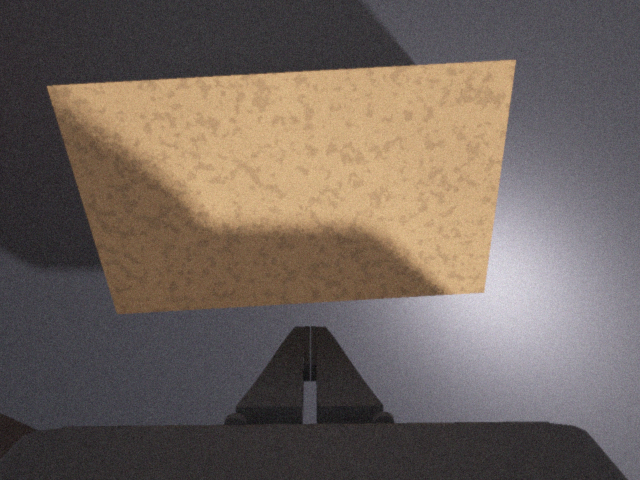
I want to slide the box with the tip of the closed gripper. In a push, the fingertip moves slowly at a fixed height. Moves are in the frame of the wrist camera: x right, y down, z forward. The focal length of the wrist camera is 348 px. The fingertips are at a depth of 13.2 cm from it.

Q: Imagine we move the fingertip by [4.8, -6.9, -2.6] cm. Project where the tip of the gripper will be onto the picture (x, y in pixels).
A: [463, 129]

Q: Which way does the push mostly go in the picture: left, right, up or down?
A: up

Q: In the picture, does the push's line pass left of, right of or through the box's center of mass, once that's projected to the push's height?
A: Right of it

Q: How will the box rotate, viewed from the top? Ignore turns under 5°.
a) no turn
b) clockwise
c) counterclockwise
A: c
